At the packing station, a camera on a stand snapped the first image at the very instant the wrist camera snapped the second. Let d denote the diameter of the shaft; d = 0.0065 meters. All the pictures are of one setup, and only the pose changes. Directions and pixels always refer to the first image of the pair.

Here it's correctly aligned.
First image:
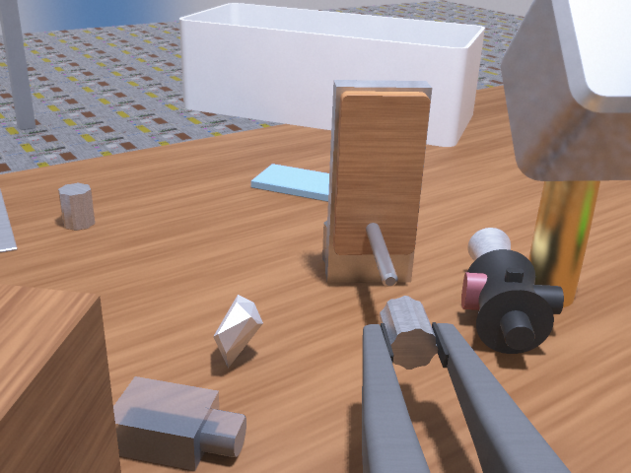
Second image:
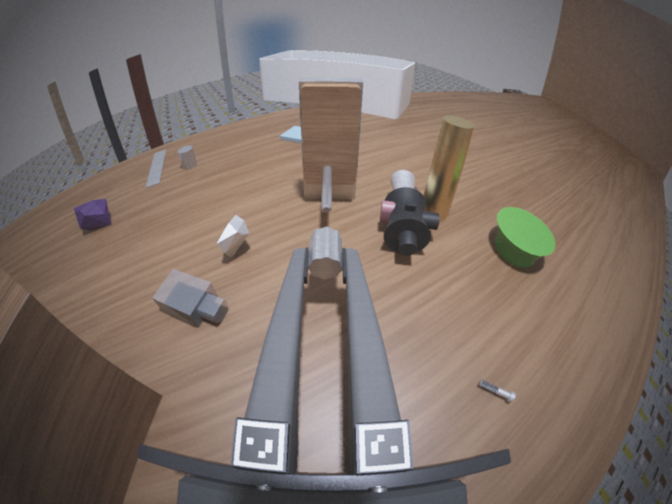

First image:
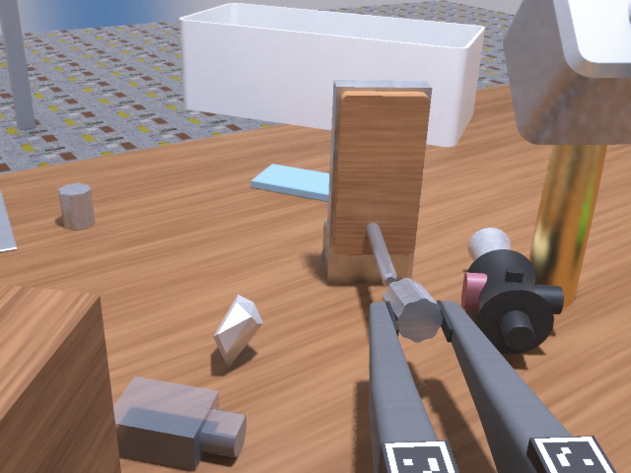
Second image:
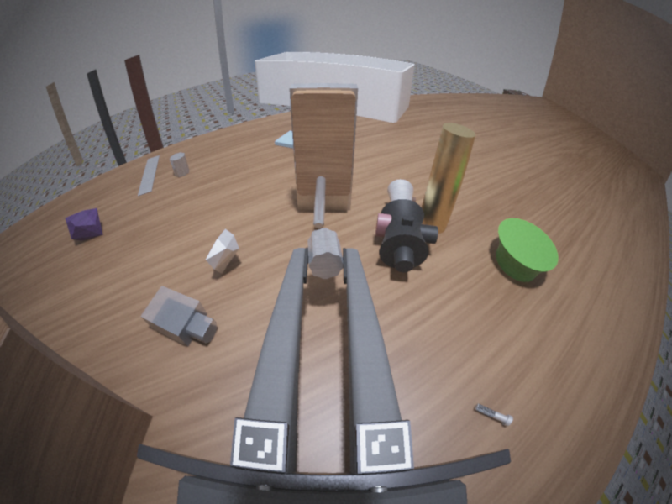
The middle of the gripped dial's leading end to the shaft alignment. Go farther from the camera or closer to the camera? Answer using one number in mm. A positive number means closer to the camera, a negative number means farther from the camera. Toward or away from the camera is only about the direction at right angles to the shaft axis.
1.6

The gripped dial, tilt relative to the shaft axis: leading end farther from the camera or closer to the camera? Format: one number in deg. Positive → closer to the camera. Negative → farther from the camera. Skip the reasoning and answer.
-7

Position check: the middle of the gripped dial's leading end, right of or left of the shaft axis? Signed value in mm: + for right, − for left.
2.7
